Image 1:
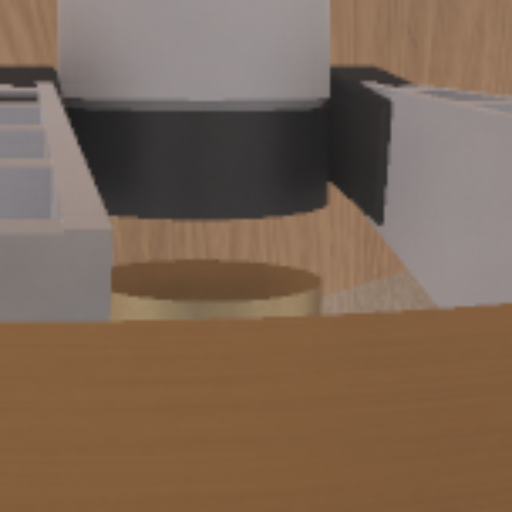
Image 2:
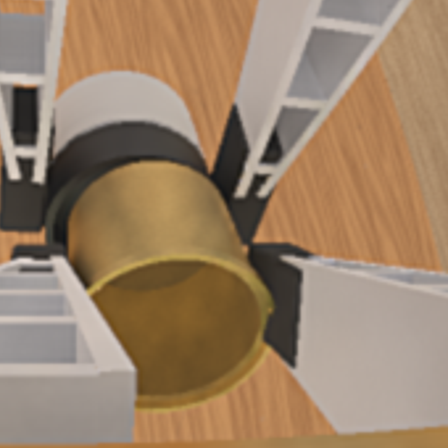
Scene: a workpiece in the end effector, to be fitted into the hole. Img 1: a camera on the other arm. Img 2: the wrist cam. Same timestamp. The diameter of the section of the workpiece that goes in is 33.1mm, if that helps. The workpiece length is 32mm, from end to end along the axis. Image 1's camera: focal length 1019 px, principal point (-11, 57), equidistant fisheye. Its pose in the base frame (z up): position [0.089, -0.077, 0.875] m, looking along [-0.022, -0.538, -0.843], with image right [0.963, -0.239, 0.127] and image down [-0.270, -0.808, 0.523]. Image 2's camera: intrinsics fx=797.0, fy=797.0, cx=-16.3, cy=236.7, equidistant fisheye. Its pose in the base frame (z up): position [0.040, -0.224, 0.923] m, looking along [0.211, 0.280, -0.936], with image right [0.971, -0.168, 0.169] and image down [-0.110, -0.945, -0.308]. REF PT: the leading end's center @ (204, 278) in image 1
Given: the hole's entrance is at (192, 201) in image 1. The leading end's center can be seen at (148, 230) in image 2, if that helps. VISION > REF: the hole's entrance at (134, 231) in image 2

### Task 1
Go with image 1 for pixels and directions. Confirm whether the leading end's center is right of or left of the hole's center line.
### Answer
Right

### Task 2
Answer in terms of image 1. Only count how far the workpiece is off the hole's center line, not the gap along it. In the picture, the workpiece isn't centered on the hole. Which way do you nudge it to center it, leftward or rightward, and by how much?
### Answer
Leftward, 2.0 mm

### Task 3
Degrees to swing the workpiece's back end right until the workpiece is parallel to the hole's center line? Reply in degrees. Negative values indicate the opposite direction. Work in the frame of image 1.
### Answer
0

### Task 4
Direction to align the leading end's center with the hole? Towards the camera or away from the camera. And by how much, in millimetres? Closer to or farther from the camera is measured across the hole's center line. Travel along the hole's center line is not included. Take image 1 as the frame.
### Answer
Away, 7.8 mm

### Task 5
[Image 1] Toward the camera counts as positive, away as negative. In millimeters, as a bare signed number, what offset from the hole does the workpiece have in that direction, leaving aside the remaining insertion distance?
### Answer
7.8

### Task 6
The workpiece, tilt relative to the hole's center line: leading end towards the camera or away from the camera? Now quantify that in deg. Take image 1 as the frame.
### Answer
Away, 1 degree

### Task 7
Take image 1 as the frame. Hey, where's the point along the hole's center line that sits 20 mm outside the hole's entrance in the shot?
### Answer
(189, 333)

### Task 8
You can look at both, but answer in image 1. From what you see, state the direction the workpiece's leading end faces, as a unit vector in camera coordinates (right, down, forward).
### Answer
[0.00, -1.00, 0.04]

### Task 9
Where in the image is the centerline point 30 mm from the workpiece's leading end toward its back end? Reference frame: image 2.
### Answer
(168, 332)

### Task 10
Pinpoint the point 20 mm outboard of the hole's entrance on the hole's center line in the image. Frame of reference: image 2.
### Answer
(144, 292)

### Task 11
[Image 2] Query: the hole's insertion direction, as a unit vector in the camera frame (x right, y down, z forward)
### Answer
[0.04, -0.62, 0.78]

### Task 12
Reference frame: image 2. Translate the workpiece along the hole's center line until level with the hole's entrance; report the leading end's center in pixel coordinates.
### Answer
(142, 201)

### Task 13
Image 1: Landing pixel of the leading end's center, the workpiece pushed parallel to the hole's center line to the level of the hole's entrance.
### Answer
(206, 208)

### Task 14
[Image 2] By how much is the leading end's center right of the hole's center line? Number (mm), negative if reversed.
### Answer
3.0

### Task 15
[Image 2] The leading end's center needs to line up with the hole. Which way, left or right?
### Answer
Left
